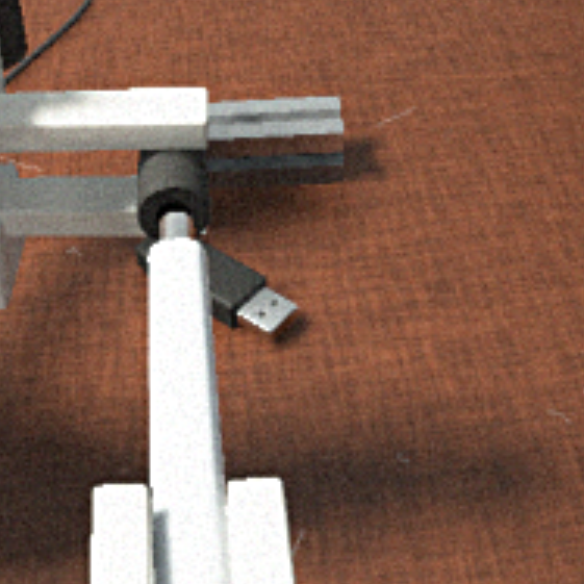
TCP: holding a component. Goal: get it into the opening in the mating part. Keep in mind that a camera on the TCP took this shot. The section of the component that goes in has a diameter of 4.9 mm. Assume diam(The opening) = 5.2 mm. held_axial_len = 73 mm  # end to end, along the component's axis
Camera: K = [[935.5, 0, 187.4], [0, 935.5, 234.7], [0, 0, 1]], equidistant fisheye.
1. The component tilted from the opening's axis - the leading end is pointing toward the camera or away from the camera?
Toward
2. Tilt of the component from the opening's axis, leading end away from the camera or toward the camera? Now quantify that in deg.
Toward, 2°
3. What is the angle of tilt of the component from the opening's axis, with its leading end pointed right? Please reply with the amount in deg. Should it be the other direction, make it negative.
-1
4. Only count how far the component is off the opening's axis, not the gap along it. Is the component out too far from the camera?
No
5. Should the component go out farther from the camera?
Yes
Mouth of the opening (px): [173, 216]
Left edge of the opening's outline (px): [156, 216]
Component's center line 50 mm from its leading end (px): [190, 535]
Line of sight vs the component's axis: 40°
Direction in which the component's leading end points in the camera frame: [-0.04, -0.65, 0.76]
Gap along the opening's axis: 8.8 mm
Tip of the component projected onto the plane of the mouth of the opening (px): [175, 188]
